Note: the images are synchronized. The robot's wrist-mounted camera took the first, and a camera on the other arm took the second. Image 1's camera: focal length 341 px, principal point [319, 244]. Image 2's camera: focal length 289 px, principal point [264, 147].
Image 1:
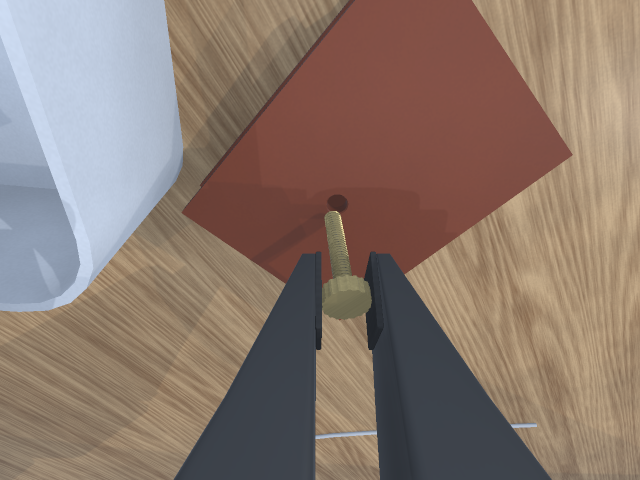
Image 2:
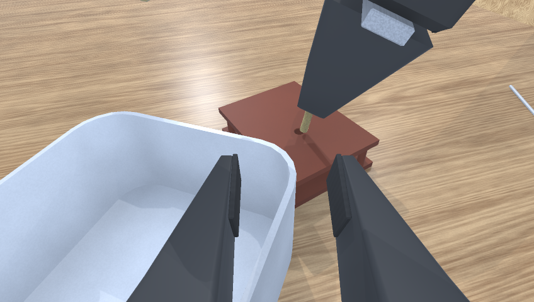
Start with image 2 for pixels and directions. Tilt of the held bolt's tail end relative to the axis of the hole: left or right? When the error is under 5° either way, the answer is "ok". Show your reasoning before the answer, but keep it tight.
Tip at [303, 130]
10 mm back along its center line: [307, 117]
If it were straight, that would be at [304, 117]
The difference has a component of 3.2 px right
At about 1.66 px/mm, that's 3.2 / 1.66 = 1.9 mm
Its tail end leans asin(1.9 / 10) = 11° that way, so its tip points left
Answer: right

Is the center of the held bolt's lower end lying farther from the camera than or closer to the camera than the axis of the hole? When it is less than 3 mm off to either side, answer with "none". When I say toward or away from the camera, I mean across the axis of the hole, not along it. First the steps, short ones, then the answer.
Image 2: tip at [303, 130], hole at [299, 131]
Image 1: tip at [332, 216], hole at [336, 204]
Let g be the gap along the axis, d the offset away from image 2's camera, and s the offset to the right in image 2
s ≈ 2.7 mm
In image 2 it looks 0.6 mm out along the axis: 0.78 g + 0.63 d - 0.01 s = 0.6
In image 1 it looks -1.6 mm across the axis (right is positive): 1.0 d + 0.02 s = -1.6
Solving: g = 2.1 mm, d = -1.7 mm
Answer: none

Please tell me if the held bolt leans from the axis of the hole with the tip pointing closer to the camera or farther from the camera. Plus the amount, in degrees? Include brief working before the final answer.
Tip at [303, 130]
10 mm back along its center line: [307, 117]
If it were straight, that would be at [304, 117]
The difference has a component of 0.5 px farther from the camera
At about 0.97 px/mm, that's 0.5 / 0.97 = 0.5 mm
Its tail end leans asin(0.5 / 10) = 3° that way, so its tip points closer to the camera
Answer: 3° closer

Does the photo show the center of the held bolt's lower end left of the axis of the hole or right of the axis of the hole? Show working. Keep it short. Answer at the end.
Tip at [303, 130], hole at [299, 131]
Gap along the axis ≈ 2.1 mm
Pushed straight in, it lands at [303, 133]
Its miss has a component of 4.3 px right
Scale that way ≈ 1.58 px/mm
Offset = 4.3 / 1.58 = 2.7 mm
Answer: right

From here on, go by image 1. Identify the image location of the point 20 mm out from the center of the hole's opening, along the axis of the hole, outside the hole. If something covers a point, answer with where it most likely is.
[340, 242]

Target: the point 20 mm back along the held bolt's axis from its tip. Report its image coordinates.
[341, 268]

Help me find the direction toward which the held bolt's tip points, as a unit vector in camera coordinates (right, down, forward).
[-0.08, -0.71, 0.70]

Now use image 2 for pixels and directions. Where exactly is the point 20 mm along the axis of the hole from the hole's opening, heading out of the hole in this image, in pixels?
[300, 105]

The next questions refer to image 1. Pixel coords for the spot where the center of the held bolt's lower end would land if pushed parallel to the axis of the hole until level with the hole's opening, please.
[332, 213]
